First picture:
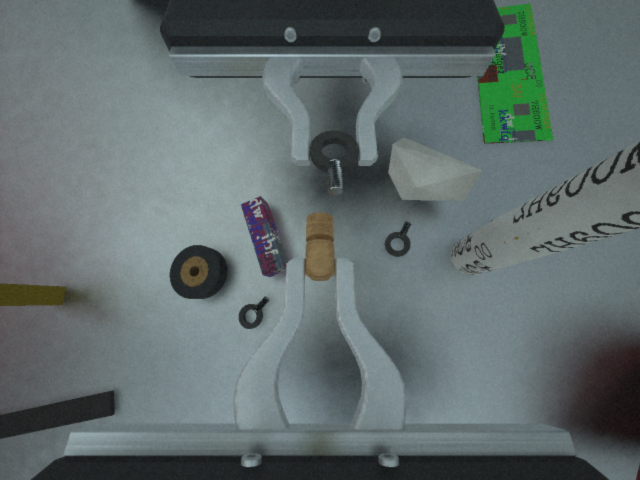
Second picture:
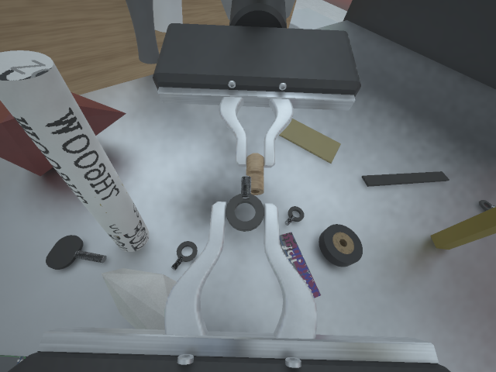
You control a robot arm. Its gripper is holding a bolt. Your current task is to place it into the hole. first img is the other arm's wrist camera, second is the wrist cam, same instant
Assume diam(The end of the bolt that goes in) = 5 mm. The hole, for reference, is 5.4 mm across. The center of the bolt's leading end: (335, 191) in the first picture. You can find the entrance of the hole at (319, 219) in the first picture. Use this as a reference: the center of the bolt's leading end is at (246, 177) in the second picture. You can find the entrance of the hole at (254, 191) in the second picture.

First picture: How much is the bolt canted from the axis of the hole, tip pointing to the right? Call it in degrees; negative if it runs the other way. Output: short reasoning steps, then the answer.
Tip at (335, 191)
20 mm back along its center line: (334, 145)
If it were straight, that would be at (334, 145)
The difference has a component of 0.0 px to the right
At about 2.78 px/mm, that's 0.0 / 2.78 = 0.0 mm
Its tail end leans asin(0.0 / 20) = 0° that way
Final answer: 0
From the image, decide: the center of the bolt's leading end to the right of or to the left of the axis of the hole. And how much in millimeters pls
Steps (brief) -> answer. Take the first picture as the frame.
Tip at (335, 191), hole at (319, 219)
Gap along the axis ≈ 0.2 mm
Pushed straight in, it lands at (335, 192)
Its miss has a component of 15.6 px to the right
Scale that way ≈ 2.78 px/mm
Offset = 15.6 / 2.78 = 5.6 mm
Final answer: Right, 5.6 mm
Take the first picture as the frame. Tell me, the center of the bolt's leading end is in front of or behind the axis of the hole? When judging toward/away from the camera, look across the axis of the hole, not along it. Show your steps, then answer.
The first picture: tip at (335, 191), hole at (319, 219)
The second picture: tip at (246, 177), hole at (254, 191)
Let g be the gap along the axis, d the offset away from the first picture's camera, and s the offset to the right in the first picture
s ≈ 5.6 mm
In the first picture it looks 9.1 mm out along the axis: 0.87 g - 0.49 d + 0.01 s = 9.1
In the second picture it looks -6.9 mm out along the axis: 0.93 g + 0.38 d - 0.03 s = -6.9
Solving: g = 0.2 mm, d = -18.1 mm
Final answer: In front
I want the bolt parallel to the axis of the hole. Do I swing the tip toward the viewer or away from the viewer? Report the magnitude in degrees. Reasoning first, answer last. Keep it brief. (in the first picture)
Tip at (335, 191)
20 mm back along its center line: (334, 145)
If it were straight, that would be at (334, 145)
The difference has a component of 0.0 px away from the viewer
At about 2.03 px/mm, that's 0.0 / 2.03 = 0.0 mm
Its tail end leans asin(0.0 / 20) = 0° that way
Final answer: 0°
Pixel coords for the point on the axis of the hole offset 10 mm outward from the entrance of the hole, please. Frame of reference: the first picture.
(319, 197)
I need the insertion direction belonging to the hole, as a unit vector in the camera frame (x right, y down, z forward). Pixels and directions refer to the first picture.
[0.00, 0.91, -0.42]
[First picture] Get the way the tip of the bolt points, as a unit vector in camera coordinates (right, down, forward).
[0.00, 0.91, -0.42]
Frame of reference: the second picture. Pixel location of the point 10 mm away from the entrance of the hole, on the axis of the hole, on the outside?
(254, 208)
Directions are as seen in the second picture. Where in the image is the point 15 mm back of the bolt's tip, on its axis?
(245, 206)
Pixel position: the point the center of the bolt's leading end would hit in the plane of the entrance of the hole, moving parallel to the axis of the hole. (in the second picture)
(246, 177)
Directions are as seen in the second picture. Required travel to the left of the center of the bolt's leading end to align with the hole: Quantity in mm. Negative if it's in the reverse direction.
-4.6
